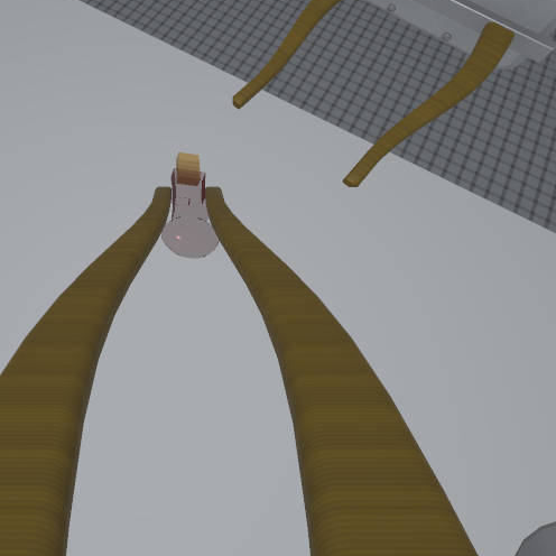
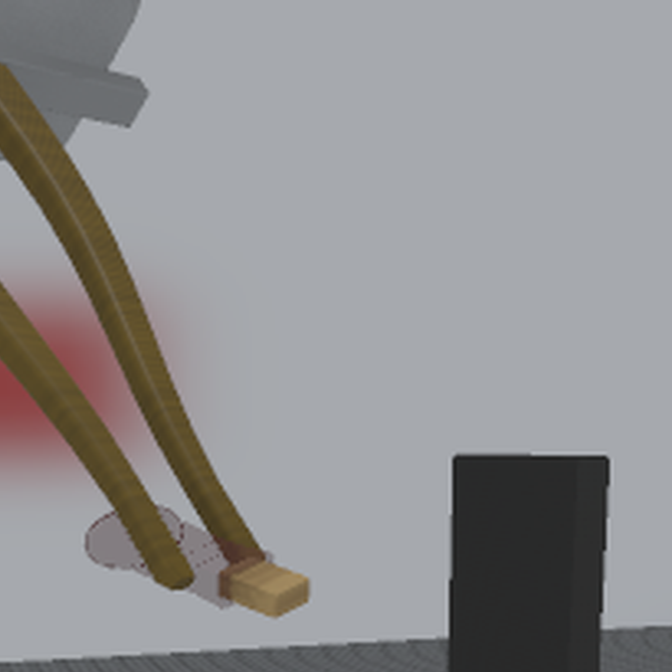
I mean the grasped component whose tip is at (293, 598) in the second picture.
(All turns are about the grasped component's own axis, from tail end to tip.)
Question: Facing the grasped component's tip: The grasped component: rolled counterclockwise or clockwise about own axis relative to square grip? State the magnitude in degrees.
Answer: 14° counterclockwise
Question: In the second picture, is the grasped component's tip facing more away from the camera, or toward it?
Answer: toward
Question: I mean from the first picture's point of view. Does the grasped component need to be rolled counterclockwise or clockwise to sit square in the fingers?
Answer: counterclockwise
